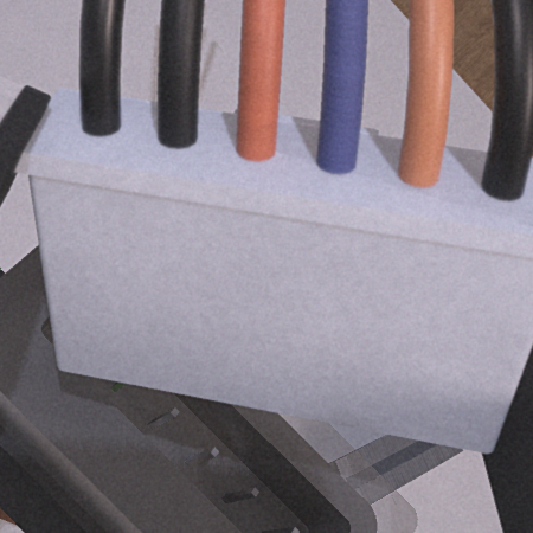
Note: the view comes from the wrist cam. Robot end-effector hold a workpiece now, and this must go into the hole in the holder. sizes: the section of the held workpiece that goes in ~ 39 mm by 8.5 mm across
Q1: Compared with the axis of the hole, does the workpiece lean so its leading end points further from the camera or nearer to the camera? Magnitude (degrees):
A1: Further, 8°
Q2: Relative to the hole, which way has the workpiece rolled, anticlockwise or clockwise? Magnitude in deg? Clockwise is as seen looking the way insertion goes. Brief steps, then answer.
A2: Across its leading end, its midline runs from (73, 334) to (490, 413)
Matched to the hole, that would run from (112, 284) to (480, 484)
So it's rolled about 21° anticlockwise
Answer: Anticlockwise, 21°
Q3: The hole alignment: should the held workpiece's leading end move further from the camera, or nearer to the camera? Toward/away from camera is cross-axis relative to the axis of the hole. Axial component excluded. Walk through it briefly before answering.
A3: Leading end at (275, 373), hole at (200, 430)
Gap along the axis ≈ 15.8 mm
Pushed straight in, it lands at (212, 404)
Its miss has a component of 21.2 px further from the camera
Scale that way ≈ 8.92 px/mm
Offset = 21.2 / 8.92 = 2.4 mm
Answer: Nearer
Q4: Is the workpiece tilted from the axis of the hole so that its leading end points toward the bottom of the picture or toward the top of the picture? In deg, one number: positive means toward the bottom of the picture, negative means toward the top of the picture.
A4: +32
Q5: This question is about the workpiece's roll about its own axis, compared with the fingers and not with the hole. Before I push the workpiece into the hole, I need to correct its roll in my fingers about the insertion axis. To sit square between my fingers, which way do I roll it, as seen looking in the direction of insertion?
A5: Counterclockwise
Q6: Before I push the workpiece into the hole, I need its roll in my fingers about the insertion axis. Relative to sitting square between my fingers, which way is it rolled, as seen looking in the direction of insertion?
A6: Clockwise
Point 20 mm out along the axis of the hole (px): (282, 393)
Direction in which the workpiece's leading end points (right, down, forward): [-0.06, 0.84, 0.54]
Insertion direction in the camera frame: [-0.43, 0.48, 0.76]
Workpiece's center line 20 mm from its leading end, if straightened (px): (395, 313)
